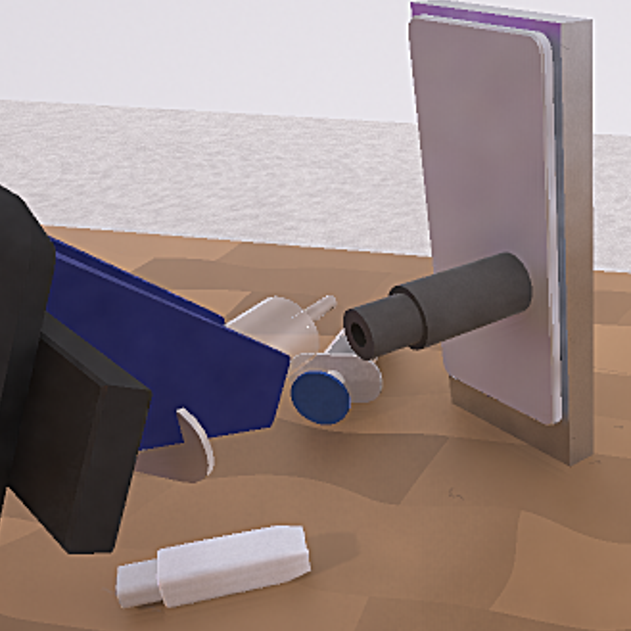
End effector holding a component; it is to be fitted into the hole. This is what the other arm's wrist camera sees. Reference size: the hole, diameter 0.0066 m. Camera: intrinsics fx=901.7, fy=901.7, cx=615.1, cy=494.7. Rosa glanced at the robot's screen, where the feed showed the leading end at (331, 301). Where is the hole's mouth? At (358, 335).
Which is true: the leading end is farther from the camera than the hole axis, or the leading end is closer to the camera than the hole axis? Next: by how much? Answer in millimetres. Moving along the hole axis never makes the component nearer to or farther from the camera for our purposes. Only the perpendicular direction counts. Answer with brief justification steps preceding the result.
Leading end at (331, 301), hole at (358, 335)
Gap along the axis ≈ 7.1 mm
Pushed straight in, it lands at (356, 293)
Its miss has a component of 13.4 px closer to the camera
Scale that way ≈ 1.86 px/mm
Offset = 13.4 / 1.86 = 7.2 mm
=> Closer, 7.2 mm
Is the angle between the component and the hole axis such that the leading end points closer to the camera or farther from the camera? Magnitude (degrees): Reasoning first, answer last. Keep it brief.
If it were straight, the component would be seen about 64° from end-on
It's seen about 44° from end-on
Its tail end leans 64 - 44 = 20° closer to the camera, so its leading end points farther from the camera
=> Farther, 20°
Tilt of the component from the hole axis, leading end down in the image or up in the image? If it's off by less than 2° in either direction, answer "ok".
Up
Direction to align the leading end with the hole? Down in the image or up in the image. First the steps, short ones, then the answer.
Leading end at (331, 301), hole at (358, 335)
Gap along the axis ≈ 7.1 mm
Pushed straight in, it lands at (356, 293)
Its miss has a component of 40.4 px up in the image
Scale that way ≈ 4.11 px/mm
Offset = 40.4 / 4.11 = 9.8 mm
=> Down
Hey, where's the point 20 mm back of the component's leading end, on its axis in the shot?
(280, 335)
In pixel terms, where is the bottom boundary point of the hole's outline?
(363, 347)
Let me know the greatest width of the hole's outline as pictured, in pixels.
26 px
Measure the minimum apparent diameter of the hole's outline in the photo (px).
12 px
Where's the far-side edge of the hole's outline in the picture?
(352, 336)
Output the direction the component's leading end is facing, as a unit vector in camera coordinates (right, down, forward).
[0.34, -0.56, 0.76]
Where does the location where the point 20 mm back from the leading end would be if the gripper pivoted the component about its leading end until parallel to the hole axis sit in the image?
(255, 324)
